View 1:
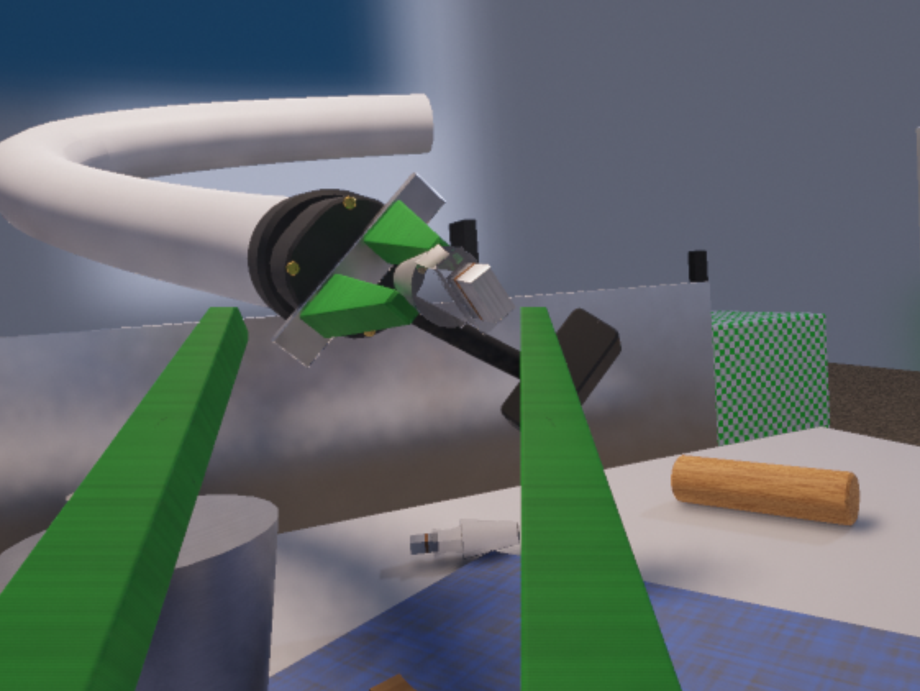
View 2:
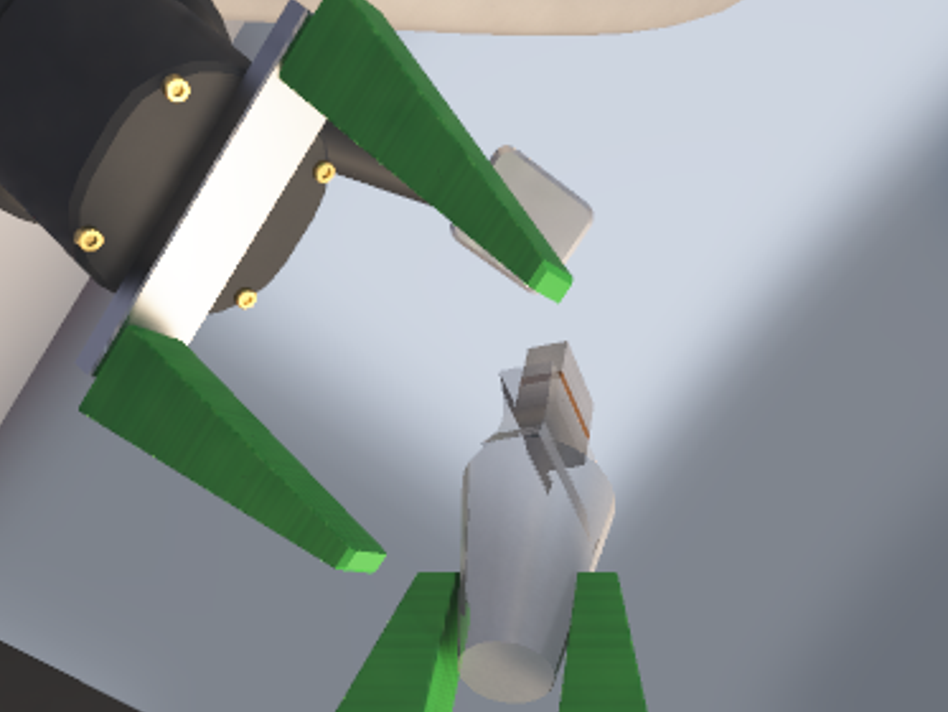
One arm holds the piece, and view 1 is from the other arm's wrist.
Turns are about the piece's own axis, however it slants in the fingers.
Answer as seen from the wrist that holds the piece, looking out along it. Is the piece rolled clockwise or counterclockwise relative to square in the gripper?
Counterclockwise

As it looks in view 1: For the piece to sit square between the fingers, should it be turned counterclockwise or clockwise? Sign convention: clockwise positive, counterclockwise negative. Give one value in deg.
-13

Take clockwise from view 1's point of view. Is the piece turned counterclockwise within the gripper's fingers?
No

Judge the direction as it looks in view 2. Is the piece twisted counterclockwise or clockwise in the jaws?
Counterclockwise
